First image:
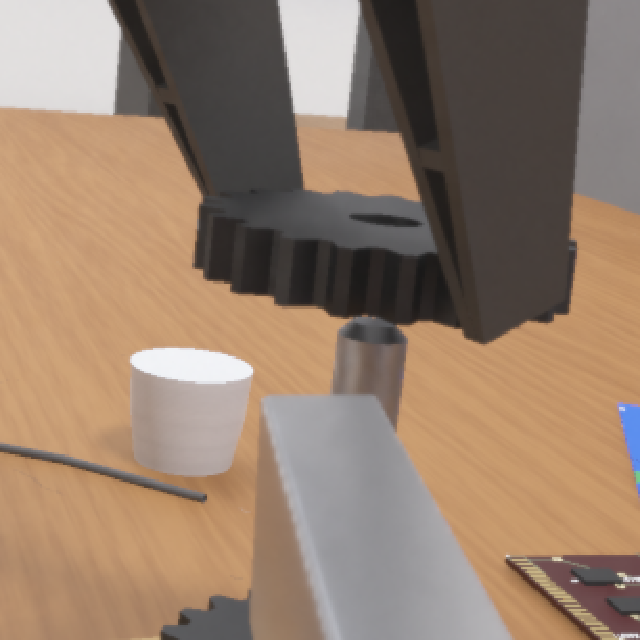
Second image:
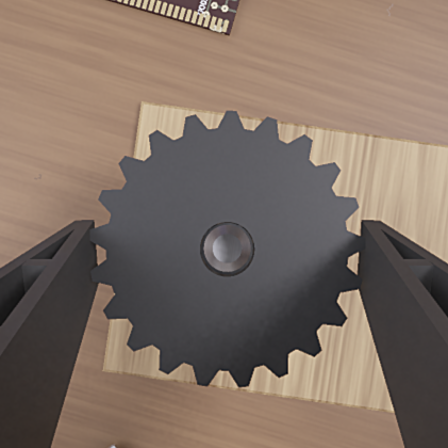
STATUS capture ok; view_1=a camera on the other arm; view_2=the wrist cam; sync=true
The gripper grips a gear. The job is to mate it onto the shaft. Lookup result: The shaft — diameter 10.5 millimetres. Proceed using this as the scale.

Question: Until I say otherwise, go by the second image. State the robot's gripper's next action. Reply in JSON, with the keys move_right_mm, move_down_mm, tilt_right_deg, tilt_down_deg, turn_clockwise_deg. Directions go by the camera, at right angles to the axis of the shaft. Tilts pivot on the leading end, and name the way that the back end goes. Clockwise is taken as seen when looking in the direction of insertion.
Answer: {"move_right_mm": 0.0, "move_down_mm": 0.0, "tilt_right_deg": 0, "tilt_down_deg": 0, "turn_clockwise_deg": 0}
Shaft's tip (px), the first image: (374, 322)
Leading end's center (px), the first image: (378, 282)
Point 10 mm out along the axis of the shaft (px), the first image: (381, 256)
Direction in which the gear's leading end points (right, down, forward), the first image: [-0.09, 0.98, 0.16]
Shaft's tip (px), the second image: (227, 248)
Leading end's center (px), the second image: (227, 248)
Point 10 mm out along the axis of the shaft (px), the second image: (227, 249)
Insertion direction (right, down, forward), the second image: [0.00, 0.00, 1.00]
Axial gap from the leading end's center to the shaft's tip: 6 mm
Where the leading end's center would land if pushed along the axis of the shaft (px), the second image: (227, 248)
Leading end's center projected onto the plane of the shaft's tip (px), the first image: (374, 322)
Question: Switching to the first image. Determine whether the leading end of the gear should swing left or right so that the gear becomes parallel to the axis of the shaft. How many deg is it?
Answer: 0 deg
